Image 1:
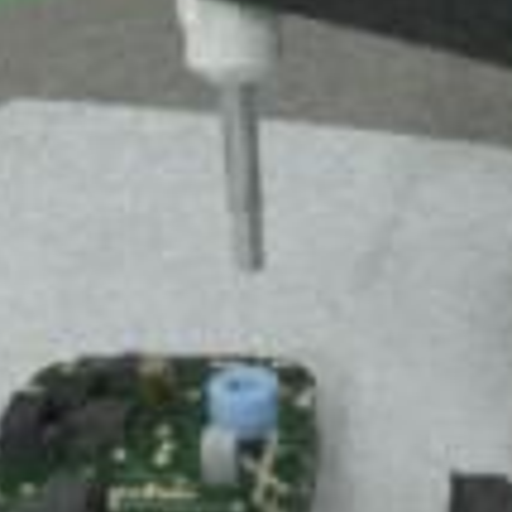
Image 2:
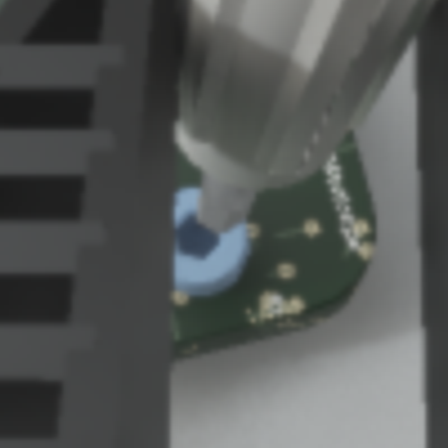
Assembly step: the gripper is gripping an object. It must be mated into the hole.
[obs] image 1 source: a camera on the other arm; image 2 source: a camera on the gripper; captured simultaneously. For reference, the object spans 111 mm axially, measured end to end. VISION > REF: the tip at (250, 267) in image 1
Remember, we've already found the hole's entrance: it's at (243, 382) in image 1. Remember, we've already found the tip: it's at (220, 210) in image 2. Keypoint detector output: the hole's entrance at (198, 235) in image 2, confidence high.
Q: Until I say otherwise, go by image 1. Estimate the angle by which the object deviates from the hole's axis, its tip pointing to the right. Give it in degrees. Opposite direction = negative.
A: -1

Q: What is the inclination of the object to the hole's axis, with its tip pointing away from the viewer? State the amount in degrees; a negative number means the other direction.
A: -6

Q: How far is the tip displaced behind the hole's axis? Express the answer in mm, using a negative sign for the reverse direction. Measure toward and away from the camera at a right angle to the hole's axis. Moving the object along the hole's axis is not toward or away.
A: 2.2
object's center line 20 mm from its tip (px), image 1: (241, 152)
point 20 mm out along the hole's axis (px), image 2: (191, 197)
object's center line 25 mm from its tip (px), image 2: (244, 139)
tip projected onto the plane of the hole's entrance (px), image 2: (224, 249)
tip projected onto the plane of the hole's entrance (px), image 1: (259, 374)

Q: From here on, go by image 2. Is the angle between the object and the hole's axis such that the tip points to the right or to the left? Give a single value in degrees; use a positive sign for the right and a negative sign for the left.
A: -6

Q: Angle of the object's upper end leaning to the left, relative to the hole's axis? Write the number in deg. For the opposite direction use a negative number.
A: -6
